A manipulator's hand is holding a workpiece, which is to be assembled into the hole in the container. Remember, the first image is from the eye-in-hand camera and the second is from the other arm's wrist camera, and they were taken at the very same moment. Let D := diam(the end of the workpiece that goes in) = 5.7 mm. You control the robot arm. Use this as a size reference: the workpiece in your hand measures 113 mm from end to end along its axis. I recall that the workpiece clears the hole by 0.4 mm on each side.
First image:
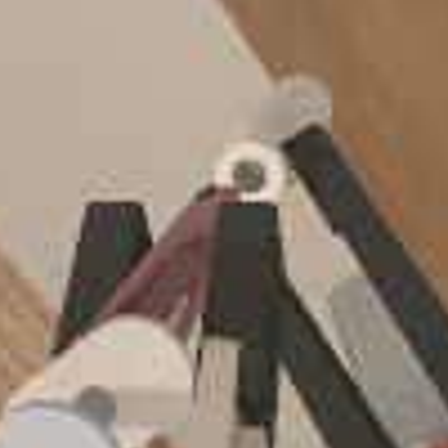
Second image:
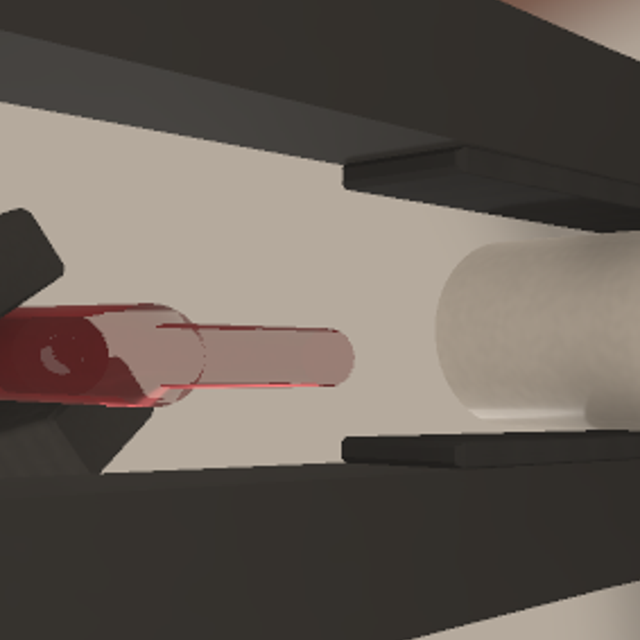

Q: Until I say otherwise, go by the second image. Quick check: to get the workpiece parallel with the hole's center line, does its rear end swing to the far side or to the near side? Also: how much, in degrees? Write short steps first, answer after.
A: Tip at (328, 357)
30 mm back along its center line: (118, 355)
If it were straight, that would be at (120, 360)
The difference has a component of 2.6 px to the near side
At about 11.78 px/mm, that's 2.6 / 11.78 = 0.2 mm
Its rear end leans asin(0.2 / 30) = 0° that way
So: 0°

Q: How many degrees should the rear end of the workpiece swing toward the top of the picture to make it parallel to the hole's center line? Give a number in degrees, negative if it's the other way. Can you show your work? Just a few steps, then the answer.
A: Tip at (328, 357)
30 mm back along its center line: (118, 355)
If it were straight, that would be at (120, 360)
The difference has a component of 5.2 px toward the top of the picture
At about 11.06 px/mm, that's 5.2 / 11.06 = 0.5 mm
Its rear end leans asin(0.5 / 30) = 1° that way, so its tip points toward the bottom of the picture
So: -1

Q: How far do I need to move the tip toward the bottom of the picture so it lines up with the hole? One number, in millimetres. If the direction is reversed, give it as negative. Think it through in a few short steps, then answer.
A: Tip at (328, 357), hole at (511, 334)
Gap along the axis ≈ 20.4 mm
Pushed straight in, it lands at (514, 355)
Its miss has a component of 20.7 px toward the bottom of the picture
Scale that way ≈ 14.51 px/mm
Offset = 20.7 / 14.51 = 1.4 mm
So: -1.4

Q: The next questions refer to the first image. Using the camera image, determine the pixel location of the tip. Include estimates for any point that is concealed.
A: (227, 199)

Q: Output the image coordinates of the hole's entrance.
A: (249, 176)

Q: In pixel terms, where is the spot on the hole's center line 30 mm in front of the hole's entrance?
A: (227, 206)

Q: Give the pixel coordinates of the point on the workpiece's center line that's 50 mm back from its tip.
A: (180, 271)

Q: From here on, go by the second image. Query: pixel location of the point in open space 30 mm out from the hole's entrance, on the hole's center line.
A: (252, 341)

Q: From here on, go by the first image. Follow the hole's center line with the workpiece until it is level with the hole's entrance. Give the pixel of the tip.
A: (242, 179)

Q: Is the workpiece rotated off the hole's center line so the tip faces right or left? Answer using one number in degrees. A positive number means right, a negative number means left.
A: -1
